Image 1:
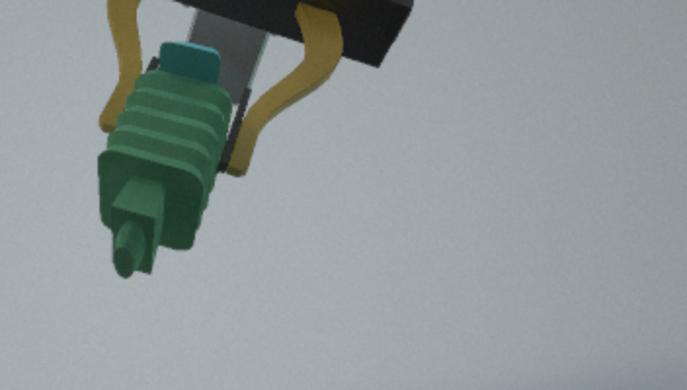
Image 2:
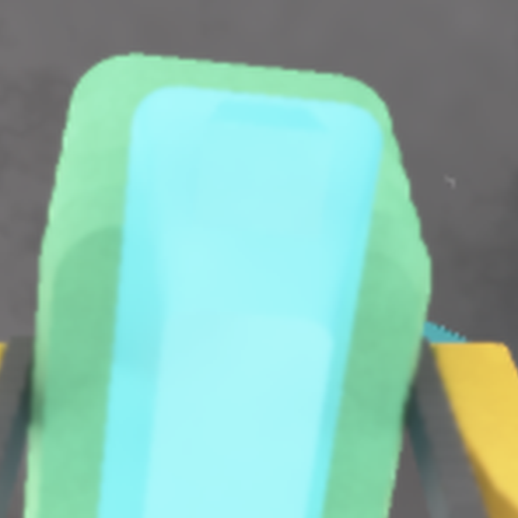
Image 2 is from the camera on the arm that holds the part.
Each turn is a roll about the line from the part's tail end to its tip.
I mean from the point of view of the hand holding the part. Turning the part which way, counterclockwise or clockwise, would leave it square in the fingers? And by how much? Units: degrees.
counterclockwise, 6 deg
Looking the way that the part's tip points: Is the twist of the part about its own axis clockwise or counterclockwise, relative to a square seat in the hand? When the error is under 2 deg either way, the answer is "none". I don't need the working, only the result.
clockwise
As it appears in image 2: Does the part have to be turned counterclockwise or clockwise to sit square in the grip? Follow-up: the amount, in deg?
counterclockwise, 6 deg
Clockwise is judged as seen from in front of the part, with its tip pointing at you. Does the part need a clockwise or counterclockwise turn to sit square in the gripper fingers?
clockwise
